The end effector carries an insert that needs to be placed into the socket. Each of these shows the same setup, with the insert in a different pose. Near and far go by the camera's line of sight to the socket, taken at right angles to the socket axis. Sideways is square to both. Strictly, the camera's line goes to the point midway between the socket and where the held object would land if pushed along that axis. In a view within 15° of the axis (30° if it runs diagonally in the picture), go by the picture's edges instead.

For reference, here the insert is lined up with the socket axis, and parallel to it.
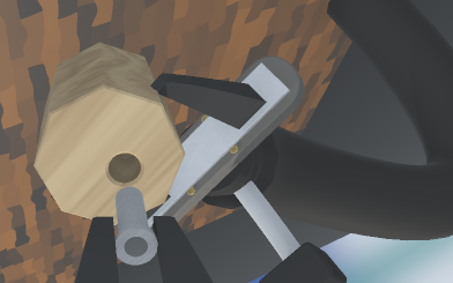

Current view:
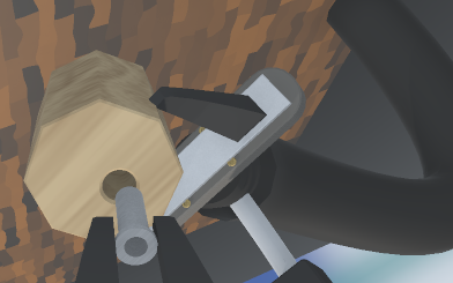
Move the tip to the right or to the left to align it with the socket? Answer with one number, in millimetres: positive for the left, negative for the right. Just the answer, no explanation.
3

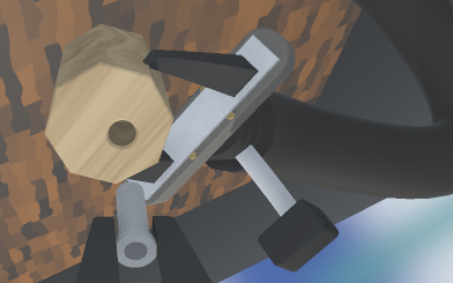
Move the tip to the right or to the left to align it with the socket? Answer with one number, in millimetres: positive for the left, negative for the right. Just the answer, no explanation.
1

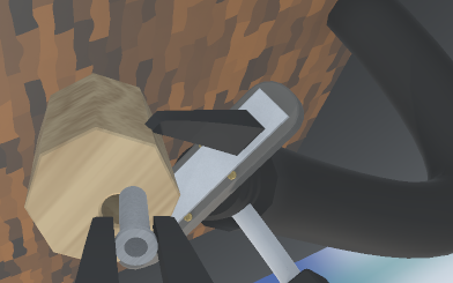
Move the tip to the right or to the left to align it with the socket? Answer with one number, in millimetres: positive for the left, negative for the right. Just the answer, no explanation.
5

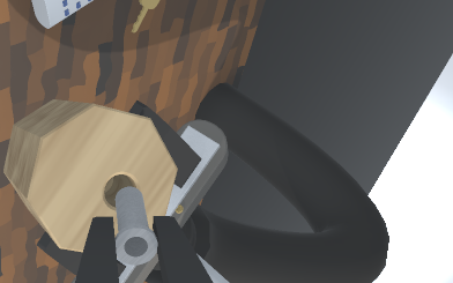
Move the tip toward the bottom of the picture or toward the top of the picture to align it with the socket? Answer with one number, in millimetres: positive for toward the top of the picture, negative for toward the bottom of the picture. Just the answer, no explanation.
1

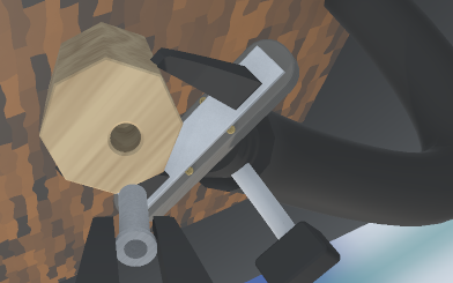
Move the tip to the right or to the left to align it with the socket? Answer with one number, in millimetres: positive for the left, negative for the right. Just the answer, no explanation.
-1

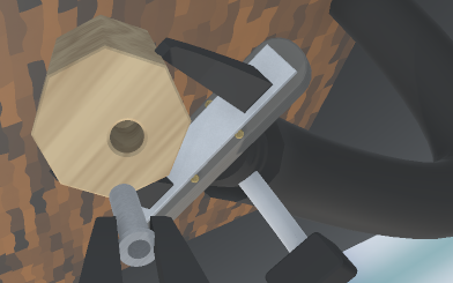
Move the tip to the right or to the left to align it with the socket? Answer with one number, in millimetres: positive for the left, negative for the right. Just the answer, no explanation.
-4

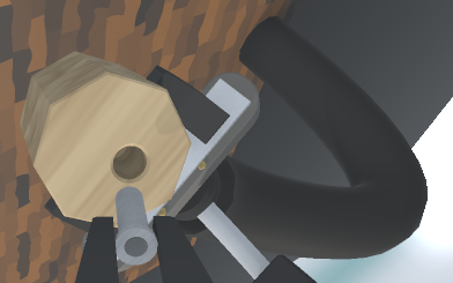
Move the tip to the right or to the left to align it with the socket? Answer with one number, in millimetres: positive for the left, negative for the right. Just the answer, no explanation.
-3
